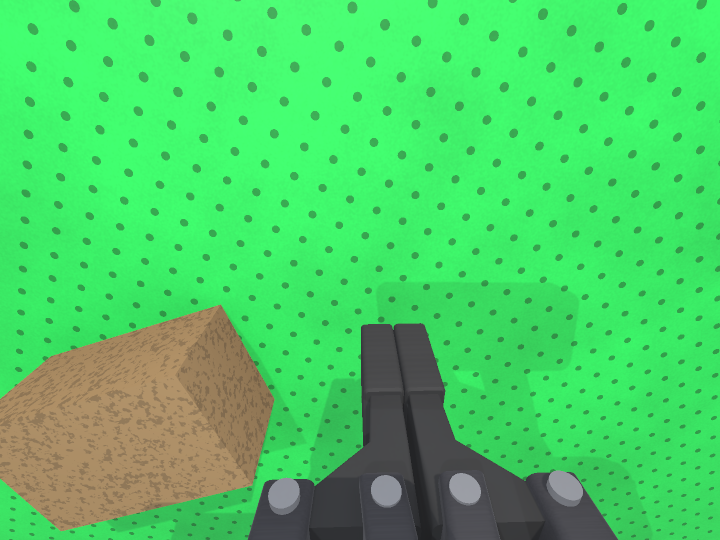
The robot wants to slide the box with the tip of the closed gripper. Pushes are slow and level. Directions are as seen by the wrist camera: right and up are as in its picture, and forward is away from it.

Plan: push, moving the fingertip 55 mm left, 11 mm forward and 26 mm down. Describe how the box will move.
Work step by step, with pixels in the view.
The push goes from (391, 358) to (209, 434).
In the view, it goes mostly left.
The center of mass is at (142, 415). Projected to the push's height, it's at (133, 429).
The push's line passes below the center of mass.
Pushing left, below the center of mass, turns it clockwise.
Answer: It slides, and turns clockwise by about 20° (seen from above).
